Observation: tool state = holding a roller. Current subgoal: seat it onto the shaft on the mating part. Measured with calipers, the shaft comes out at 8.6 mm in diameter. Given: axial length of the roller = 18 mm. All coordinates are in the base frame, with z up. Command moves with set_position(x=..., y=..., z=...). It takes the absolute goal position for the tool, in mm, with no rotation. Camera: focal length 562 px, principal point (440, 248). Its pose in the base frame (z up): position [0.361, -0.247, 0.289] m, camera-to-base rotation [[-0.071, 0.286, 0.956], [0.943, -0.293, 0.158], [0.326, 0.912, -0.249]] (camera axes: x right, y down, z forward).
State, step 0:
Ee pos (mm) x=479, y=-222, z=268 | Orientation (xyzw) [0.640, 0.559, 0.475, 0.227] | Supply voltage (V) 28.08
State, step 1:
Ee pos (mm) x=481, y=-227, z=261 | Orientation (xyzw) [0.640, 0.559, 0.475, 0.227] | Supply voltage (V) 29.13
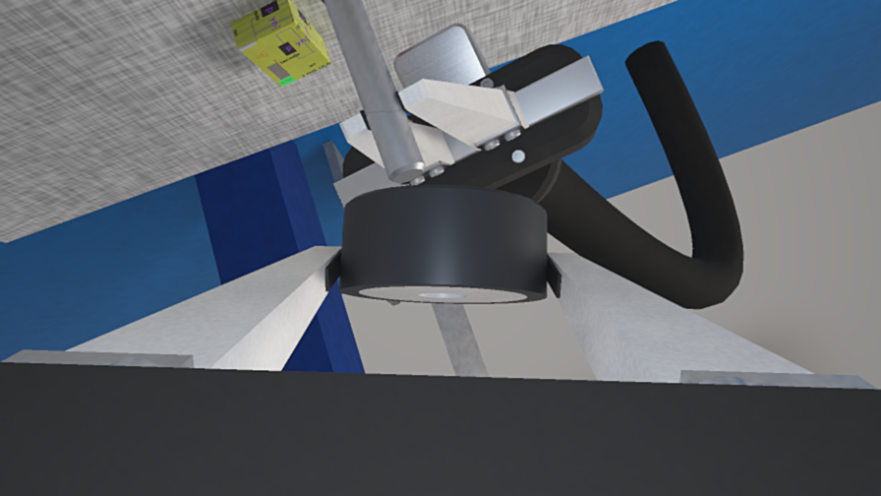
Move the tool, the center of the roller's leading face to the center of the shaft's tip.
set_position(x=481, y=-232, z=251)
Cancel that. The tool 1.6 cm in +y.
set_position(x=481, y=-211, z=261)
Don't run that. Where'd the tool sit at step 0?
x=479, y=-222, z=268
